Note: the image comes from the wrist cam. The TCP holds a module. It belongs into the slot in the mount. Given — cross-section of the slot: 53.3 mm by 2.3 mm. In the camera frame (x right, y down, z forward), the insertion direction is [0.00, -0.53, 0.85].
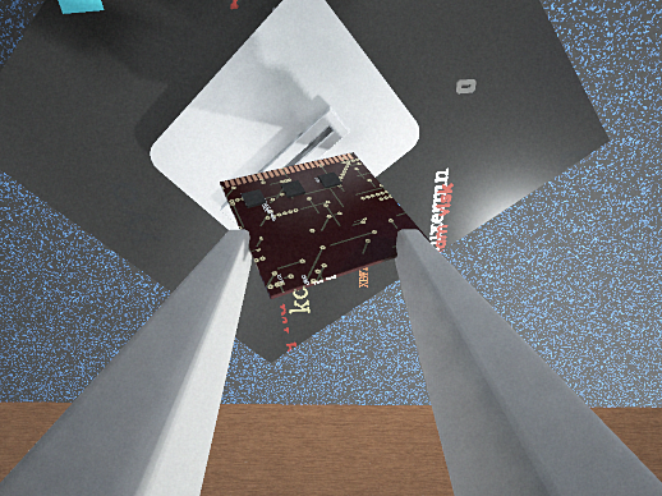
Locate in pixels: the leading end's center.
[290, 167]
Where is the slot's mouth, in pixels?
[281, 173]
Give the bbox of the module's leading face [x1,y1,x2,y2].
[221, 152, 351, 184]
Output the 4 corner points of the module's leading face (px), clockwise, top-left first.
[221, 180], [351, 152], [351, 155], [221, 184]
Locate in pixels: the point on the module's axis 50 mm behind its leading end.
[354, 265]
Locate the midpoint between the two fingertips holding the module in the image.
[323, 244]
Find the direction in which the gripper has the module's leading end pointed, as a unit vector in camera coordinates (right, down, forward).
[-0.42, -0.69, 0.59]
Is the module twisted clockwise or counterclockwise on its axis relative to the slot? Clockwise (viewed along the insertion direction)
Clockwise
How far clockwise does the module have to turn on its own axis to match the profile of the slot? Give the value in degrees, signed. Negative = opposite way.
-42
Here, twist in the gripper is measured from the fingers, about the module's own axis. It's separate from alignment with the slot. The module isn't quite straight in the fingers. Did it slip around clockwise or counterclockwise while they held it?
It slipped around clockwise, 4 degrees.
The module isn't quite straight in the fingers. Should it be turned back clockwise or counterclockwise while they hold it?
It should be turned back counterclockwise, 4 degrees.
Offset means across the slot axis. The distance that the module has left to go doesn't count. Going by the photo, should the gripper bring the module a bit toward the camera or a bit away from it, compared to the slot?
A bit away from the camera, 8 mm.
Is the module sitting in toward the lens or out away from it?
in
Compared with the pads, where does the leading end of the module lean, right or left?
Left
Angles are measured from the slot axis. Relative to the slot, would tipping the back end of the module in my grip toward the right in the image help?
No
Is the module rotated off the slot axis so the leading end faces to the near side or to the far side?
Near side
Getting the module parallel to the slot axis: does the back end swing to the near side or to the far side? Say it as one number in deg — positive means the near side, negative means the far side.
11
